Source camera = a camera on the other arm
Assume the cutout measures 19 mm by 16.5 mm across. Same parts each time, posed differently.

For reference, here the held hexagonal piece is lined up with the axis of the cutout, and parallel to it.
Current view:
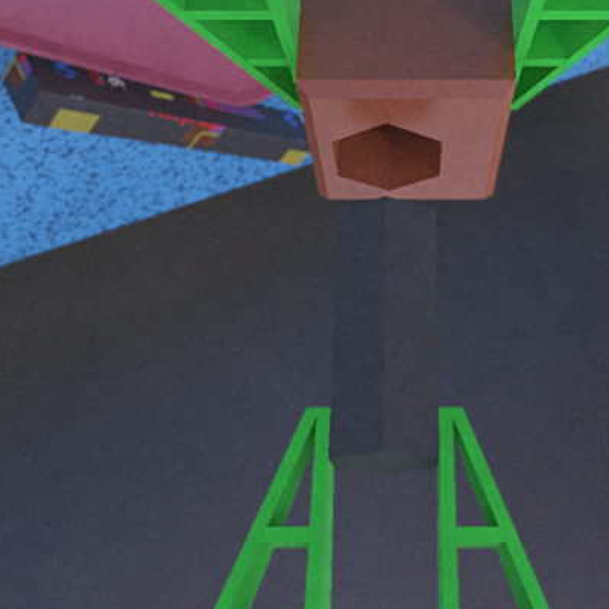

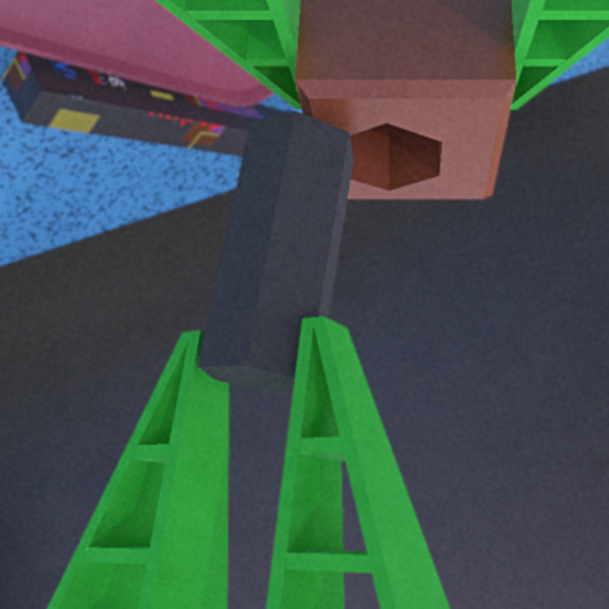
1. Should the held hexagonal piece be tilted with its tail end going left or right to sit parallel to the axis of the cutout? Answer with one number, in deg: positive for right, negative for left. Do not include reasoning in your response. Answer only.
+7
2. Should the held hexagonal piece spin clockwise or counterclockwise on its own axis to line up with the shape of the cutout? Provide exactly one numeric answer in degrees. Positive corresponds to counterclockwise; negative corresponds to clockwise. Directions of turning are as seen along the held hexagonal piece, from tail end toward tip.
0
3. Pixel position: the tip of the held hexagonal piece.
[303, 141]
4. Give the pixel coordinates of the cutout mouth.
[388, 159]
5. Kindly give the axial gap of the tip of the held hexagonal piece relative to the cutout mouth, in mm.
1 mm
